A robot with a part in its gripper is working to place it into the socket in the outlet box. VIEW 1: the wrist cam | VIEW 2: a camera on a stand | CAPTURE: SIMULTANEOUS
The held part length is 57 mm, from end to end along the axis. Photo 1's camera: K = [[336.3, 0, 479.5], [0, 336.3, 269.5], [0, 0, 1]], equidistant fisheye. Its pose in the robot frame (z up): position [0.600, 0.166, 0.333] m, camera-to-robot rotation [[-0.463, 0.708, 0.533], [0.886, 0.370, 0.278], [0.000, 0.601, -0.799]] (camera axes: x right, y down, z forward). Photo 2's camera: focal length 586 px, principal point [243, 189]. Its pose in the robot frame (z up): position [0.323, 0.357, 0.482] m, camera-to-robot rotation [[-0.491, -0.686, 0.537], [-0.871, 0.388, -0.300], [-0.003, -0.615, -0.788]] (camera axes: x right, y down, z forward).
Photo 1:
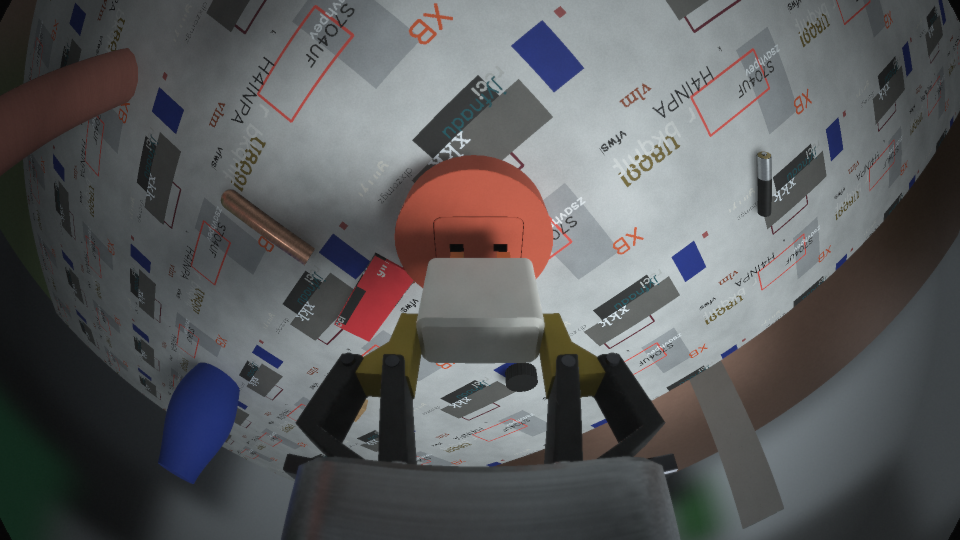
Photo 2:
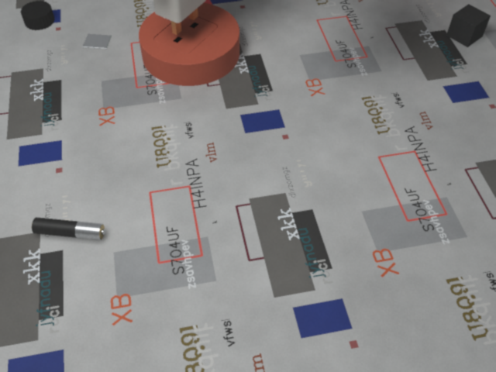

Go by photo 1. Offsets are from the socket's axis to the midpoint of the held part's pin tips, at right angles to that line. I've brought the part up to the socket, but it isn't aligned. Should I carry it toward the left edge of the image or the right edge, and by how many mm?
The left edge, 0.9 mm
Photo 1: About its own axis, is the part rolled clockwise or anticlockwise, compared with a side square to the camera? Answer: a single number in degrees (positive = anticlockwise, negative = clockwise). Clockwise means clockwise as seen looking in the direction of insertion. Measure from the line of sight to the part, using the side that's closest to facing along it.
0
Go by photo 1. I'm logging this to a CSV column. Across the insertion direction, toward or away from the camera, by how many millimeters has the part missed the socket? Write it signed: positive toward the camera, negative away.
1.0
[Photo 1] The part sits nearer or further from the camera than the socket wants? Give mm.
Nearer, 1.0 mm.
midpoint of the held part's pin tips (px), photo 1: [480, 254]
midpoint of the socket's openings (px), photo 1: [478, 247]
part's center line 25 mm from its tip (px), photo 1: [480, 288]
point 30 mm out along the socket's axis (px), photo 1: [478, 285]
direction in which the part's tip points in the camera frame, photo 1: [0.00, -0.60, 0.80]
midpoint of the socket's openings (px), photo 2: [186, 32]
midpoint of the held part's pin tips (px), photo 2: [185, 25]
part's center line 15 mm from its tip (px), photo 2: [184, 8]
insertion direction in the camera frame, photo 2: [0.00, 0.62, 0.79]
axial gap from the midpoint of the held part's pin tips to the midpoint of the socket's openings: 7.8 mm
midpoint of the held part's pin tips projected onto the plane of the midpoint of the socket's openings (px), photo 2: [186, 33]
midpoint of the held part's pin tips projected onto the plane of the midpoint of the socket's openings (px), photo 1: [480, 246]
